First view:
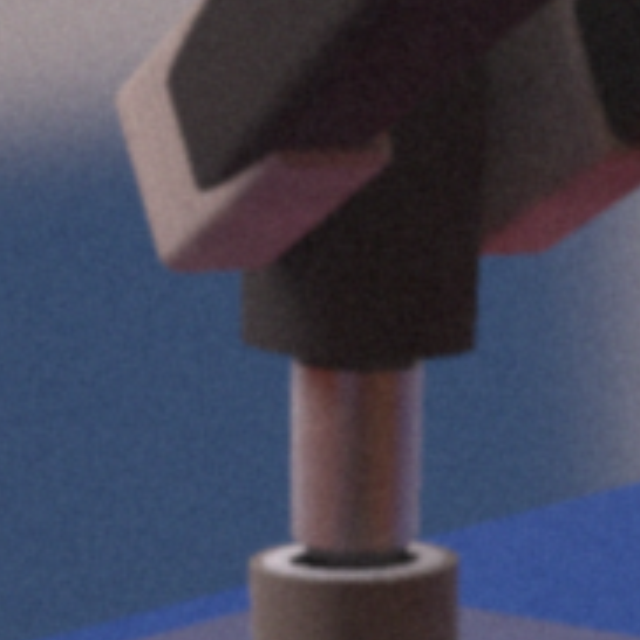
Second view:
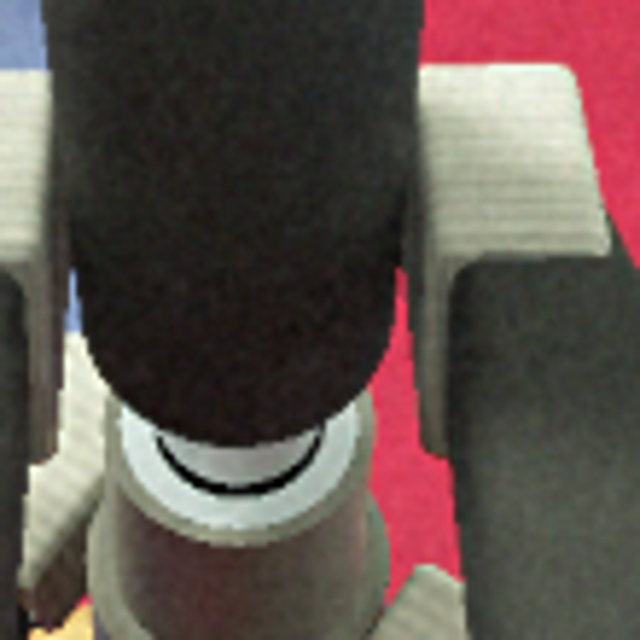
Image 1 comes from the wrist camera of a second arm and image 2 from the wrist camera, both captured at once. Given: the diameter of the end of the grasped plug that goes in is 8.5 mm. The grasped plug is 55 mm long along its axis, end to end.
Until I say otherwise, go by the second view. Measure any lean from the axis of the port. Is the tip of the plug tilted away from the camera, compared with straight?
Yes
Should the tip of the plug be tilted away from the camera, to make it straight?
No
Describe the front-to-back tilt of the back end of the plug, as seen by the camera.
Leaning toward the camera
